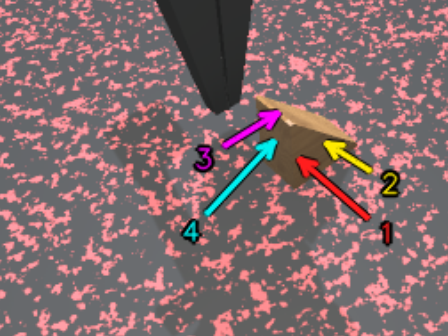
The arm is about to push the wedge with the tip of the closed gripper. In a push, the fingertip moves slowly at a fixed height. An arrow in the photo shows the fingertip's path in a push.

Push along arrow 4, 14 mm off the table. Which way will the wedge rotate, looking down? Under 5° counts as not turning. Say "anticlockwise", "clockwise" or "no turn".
clockwise
